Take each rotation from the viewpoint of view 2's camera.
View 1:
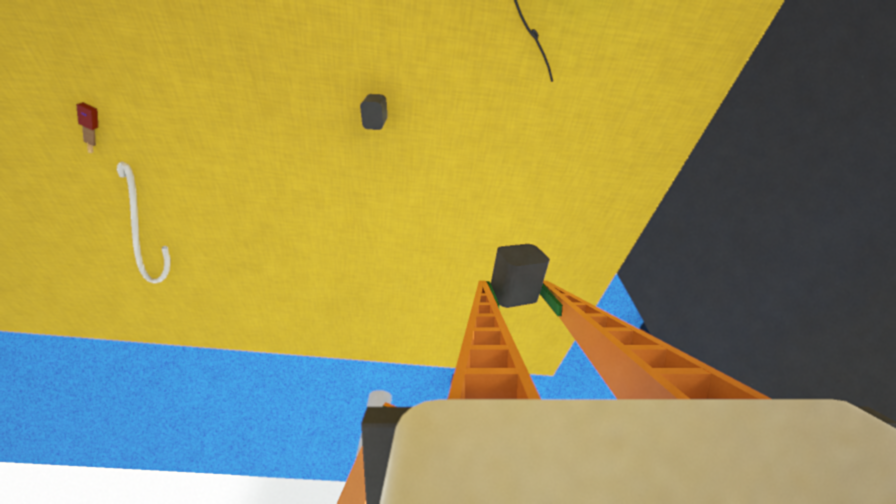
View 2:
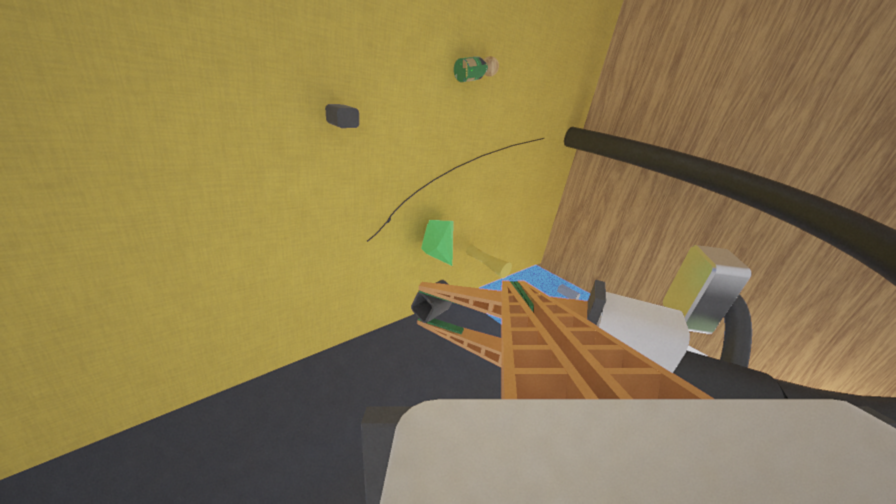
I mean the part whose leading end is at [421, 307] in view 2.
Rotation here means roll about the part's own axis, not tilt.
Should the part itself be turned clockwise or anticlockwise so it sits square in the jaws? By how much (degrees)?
anticlockwise, 19 deg

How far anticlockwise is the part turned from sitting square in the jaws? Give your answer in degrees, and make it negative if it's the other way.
-19
